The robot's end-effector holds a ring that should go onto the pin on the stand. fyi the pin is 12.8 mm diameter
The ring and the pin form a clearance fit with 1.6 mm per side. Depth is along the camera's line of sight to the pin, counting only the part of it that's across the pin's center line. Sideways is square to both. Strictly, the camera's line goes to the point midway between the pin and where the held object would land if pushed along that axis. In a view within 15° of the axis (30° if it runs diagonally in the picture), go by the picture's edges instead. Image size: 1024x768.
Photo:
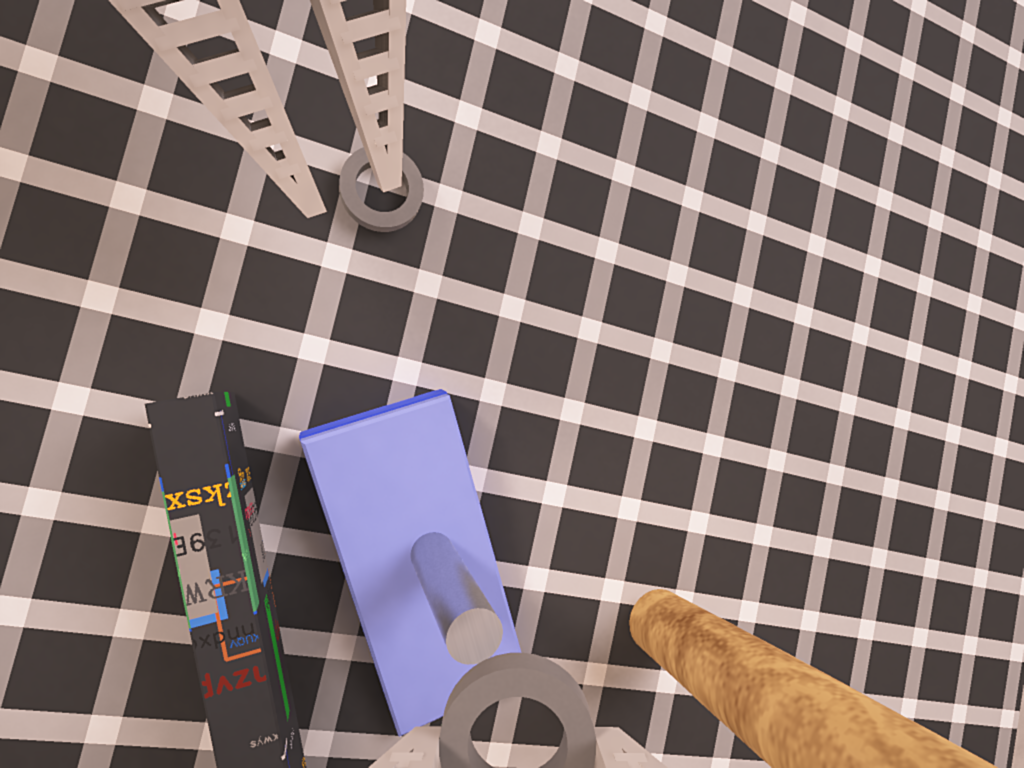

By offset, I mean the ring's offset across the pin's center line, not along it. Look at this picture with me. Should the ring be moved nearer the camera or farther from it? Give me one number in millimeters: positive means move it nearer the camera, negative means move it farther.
-1 mm

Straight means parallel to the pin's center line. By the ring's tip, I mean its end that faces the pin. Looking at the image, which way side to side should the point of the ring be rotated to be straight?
Left

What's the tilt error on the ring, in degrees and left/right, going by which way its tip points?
14° right

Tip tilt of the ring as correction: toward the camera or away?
As correction, the tip should be tilted 13° toward the camera.
